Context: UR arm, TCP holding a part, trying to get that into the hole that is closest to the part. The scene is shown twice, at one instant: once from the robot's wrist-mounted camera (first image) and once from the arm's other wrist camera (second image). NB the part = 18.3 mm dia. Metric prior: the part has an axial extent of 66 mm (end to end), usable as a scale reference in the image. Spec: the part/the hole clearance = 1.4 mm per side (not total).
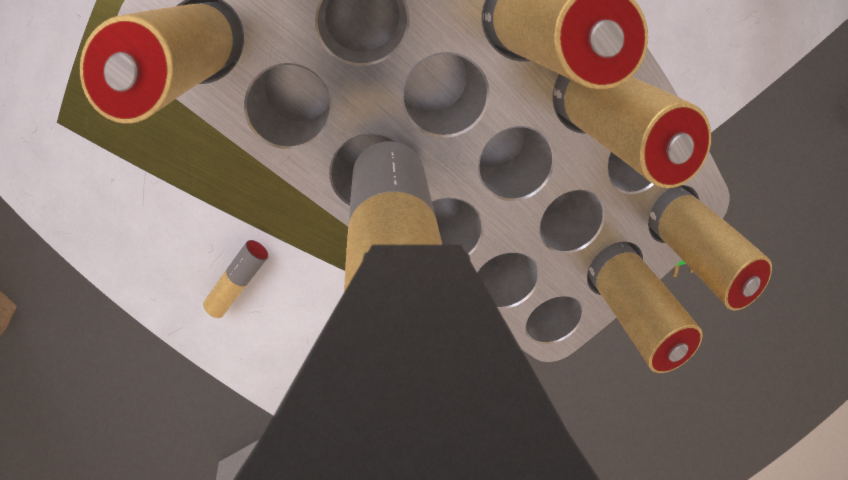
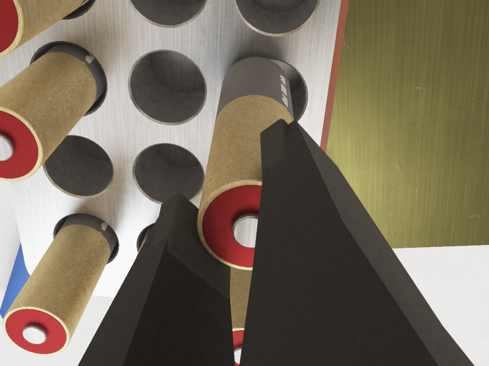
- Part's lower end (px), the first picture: [388, 174]
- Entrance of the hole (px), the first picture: [371, 173]
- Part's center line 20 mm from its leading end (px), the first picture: [391, 212]
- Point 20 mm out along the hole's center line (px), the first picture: [373, 207]
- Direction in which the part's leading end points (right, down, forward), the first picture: [-0.10, -0.55, 0.83]
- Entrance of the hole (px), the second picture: [267, 97]
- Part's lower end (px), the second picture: [255, 89]
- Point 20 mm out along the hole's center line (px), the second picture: [264, 127]
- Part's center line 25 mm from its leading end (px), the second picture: [254, 128]
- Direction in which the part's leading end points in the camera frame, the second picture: [0.03, -0.50, 0.86]
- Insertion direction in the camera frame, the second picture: [0.08, -0.50, 0.86]
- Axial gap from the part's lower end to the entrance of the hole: 2.3 mm
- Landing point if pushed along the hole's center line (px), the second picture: [256, 86]
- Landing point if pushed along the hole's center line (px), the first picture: [388, 170]
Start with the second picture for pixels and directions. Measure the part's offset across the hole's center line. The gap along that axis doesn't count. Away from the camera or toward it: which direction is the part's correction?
Away from the camera.
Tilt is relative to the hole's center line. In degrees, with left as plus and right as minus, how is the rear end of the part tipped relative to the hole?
-3°
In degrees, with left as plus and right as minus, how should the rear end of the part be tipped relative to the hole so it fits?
+3°
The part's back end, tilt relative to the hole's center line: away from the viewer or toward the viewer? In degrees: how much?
1° toward
